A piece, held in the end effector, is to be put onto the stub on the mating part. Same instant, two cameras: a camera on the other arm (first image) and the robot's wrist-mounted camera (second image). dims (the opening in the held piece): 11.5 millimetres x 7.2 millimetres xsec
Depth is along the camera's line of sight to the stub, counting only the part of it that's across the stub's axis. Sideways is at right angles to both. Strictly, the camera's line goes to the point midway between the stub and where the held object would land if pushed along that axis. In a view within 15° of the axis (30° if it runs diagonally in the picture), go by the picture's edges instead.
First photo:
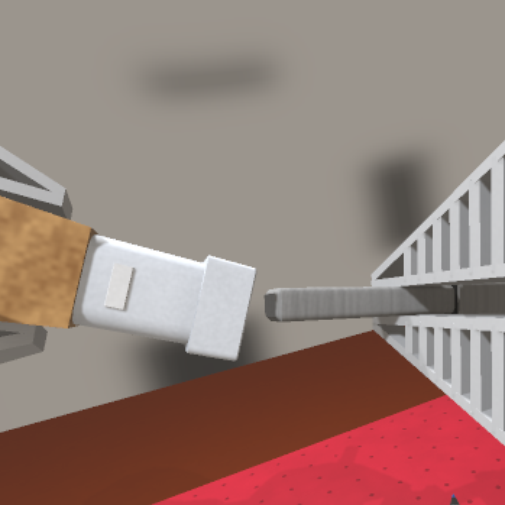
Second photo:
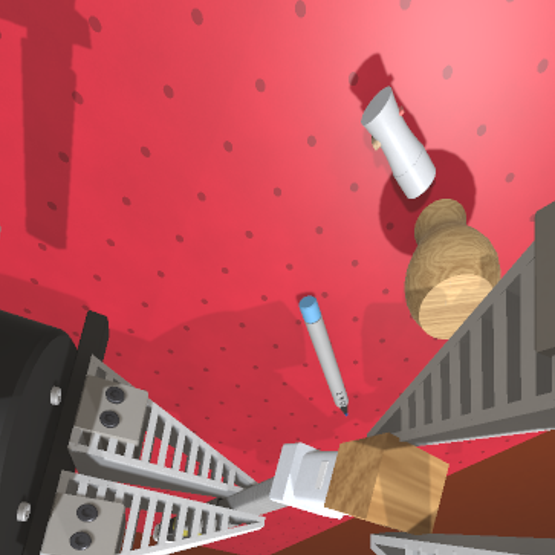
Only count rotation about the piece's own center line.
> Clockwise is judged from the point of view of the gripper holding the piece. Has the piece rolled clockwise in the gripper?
Yes

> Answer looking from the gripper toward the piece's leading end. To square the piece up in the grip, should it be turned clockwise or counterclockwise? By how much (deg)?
Counterclockwise, 17.5°

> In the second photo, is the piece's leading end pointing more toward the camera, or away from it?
Away

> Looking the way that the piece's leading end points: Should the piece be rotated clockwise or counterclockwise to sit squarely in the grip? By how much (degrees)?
Counterclockwise, 17.5°

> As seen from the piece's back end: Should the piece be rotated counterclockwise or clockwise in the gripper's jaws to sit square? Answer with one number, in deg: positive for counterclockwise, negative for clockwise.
+17.5
